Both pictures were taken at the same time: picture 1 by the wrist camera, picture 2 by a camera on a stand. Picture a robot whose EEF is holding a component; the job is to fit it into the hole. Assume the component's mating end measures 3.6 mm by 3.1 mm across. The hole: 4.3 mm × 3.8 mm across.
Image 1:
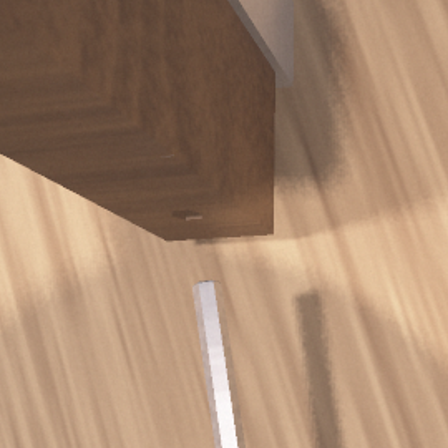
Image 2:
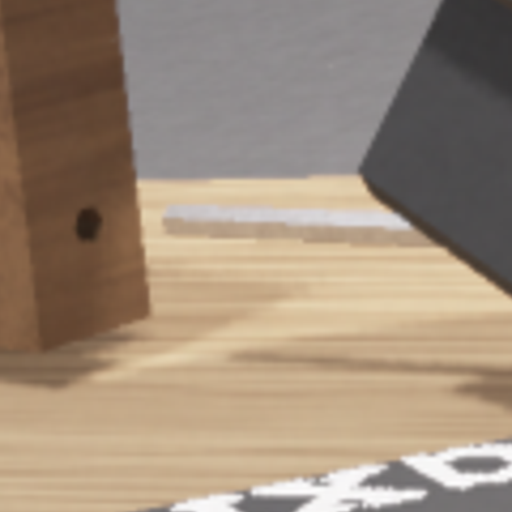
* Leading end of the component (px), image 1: (206, 283)
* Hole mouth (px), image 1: (187, 215)
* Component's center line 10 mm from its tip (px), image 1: (218, 363)
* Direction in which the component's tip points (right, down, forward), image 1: [-0.16, -0.98, 0.10]
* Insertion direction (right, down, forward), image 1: [0.00, -1.00, 0.08]
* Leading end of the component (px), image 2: (170, 220)
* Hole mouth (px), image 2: (88, 226)
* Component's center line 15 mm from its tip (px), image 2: (293, 225)
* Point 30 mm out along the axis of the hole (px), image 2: (304, 243)
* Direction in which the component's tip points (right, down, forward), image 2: [-0.82, -0.06, 0.57]
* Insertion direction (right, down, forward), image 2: [-0.71, -0.08, 0.70]
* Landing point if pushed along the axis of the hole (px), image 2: (109, 215)
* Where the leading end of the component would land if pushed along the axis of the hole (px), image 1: (207, 212)

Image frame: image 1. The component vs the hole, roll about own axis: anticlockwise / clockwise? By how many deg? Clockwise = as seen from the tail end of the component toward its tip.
20 degrees clockwise

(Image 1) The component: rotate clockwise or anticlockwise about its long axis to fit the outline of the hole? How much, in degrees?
20 degrees anticlockwise

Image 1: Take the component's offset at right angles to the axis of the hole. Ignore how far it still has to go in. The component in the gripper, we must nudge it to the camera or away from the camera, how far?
Away from the camera, 1.7 mm.

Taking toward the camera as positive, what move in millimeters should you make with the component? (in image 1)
-1.7 mm

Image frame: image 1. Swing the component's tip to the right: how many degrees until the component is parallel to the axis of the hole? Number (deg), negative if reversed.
9

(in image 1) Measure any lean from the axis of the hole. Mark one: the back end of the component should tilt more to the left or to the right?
left

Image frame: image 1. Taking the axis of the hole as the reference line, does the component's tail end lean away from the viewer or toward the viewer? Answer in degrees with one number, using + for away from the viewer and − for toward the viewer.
-3
